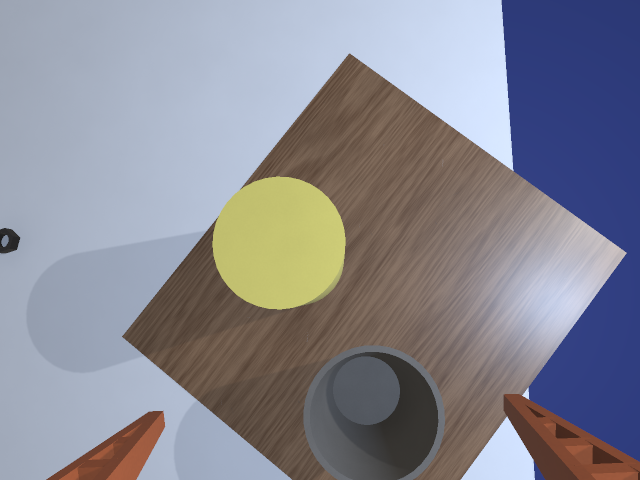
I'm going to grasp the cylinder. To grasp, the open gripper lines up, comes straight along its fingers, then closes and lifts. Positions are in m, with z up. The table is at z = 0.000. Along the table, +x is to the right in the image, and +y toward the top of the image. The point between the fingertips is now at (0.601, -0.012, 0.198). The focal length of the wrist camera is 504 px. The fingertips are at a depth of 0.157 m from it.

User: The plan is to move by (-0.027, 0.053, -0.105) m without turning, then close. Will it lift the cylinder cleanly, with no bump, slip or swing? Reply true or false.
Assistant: true
